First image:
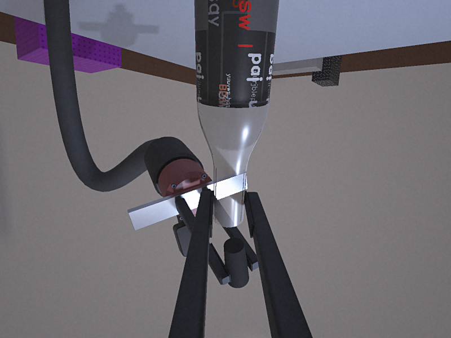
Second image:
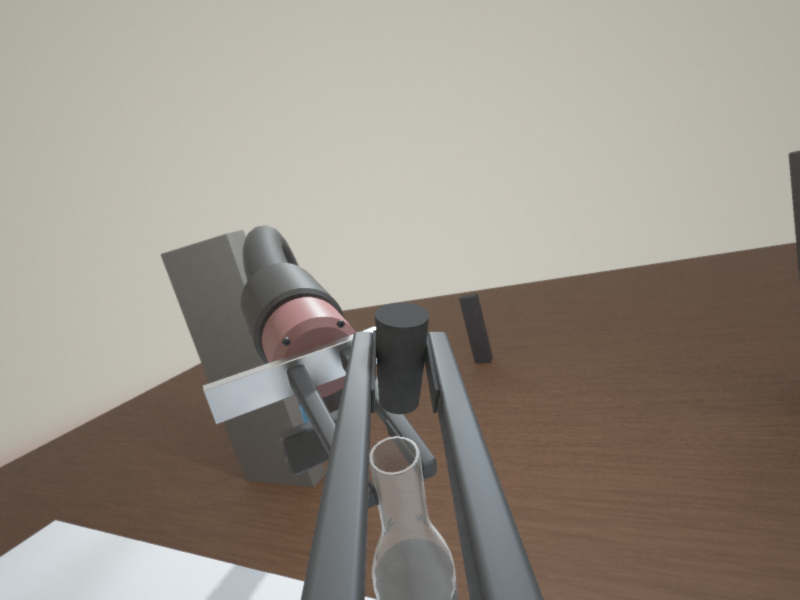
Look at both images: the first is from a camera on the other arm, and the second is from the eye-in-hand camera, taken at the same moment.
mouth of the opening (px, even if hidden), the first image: [228, 217]
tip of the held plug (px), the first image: [233, 245]
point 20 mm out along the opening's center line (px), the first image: [227, 241]
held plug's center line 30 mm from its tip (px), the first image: [237, 273]
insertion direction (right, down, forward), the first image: [0.02, -0.91, -0.42]
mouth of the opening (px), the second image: [394, 454]
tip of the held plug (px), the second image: [399, 400]
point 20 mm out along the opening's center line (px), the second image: [387, 414]
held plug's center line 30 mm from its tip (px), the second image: [401, 328]
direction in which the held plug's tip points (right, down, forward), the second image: [-0.02, 0.91, 0.42]
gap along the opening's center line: 25 mm
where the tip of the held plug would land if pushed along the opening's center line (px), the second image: [406, 451]
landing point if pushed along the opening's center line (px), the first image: [235, 216]

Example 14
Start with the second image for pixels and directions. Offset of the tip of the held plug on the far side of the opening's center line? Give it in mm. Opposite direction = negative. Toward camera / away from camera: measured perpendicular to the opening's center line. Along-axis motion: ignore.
0

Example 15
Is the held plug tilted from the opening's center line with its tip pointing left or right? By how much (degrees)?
left, 8 deg

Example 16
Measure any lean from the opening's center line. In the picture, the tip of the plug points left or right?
left
